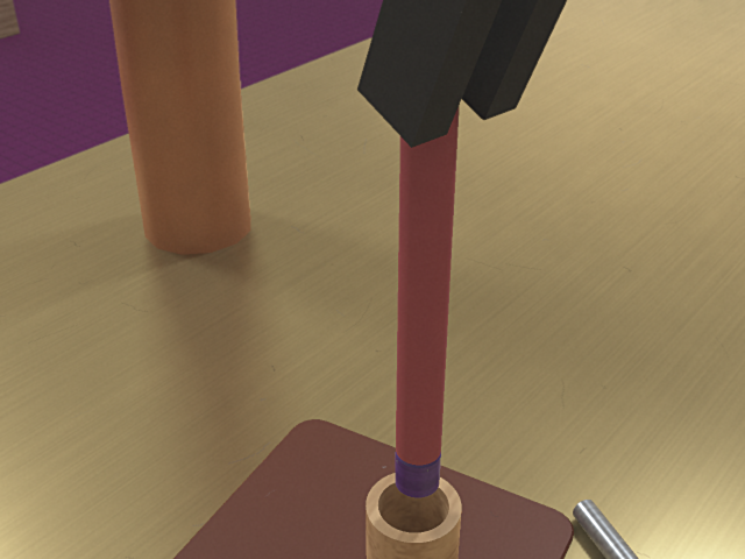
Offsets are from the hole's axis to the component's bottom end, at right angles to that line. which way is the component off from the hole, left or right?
right
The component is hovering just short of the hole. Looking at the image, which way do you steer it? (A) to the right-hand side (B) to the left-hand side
B
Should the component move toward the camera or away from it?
away
